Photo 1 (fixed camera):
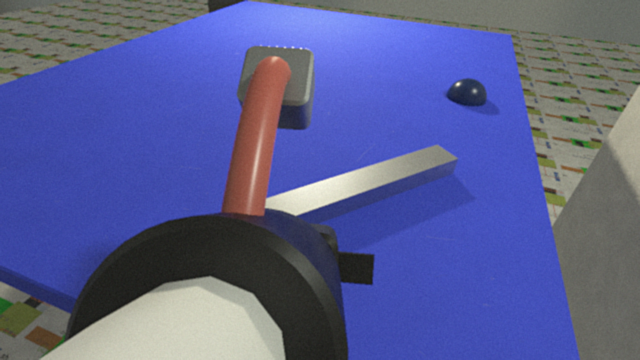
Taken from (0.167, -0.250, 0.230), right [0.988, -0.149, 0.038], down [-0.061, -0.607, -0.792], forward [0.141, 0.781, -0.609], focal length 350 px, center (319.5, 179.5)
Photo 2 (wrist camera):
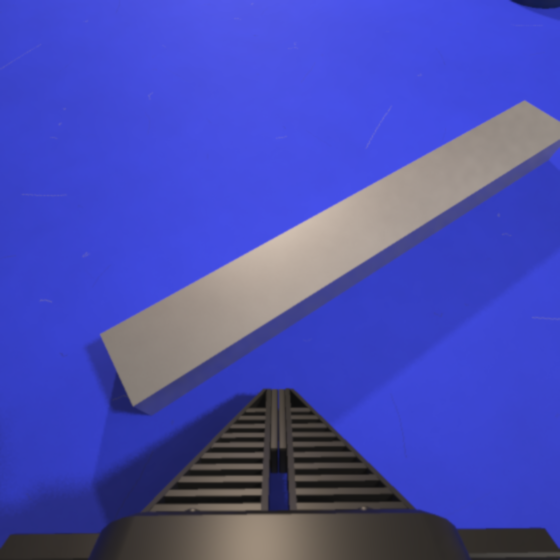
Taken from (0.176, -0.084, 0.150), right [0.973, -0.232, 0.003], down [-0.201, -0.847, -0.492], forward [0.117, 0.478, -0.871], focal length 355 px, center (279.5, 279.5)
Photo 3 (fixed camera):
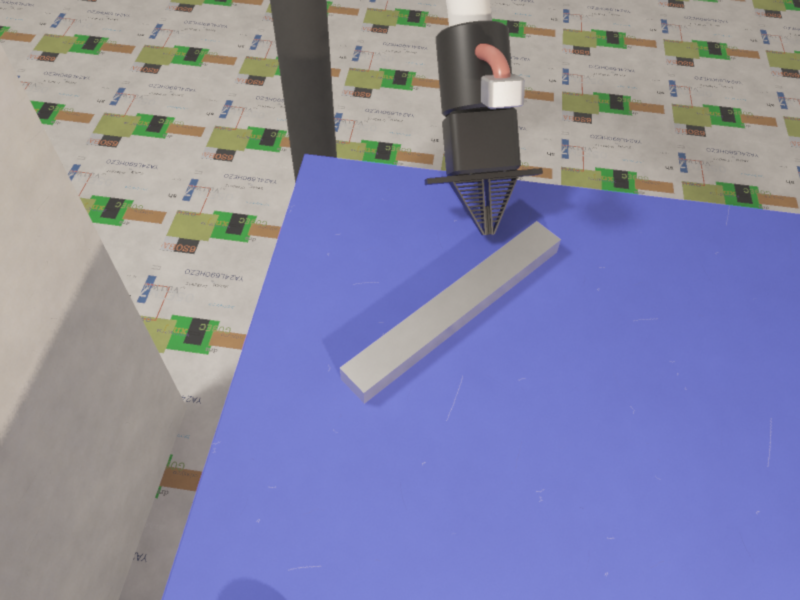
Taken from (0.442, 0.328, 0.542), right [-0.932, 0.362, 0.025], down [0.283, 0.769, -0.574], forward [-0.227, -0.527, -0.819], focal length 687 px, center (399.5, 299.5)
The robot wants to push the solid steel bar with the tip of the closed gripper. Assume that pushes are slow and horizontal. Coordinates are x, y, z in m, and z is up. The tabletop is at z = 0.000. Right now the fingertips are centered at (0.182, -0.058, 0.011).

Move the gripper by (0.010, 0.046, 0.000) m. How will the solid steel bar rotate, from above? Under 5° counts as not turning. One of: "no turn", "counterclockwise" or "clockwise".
clockwise
